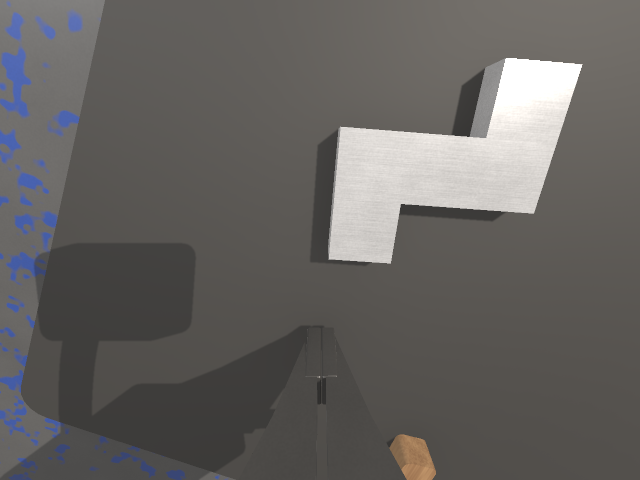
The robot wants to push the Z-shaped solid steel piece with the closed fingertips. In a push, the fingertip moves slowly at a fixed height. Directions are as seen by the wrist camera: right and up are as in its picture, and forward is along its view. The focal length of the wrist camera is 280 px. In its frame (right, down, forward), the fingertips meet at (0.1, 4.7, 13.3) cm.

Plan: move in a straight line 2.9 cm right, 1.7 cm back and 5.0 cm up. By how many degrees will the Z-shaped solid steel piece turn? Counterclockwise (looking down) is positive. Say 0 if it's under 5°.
0

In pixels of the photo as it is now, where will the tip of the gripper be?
(392, 232)

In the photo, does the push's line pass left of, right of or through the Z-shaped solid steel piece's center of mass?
Through it
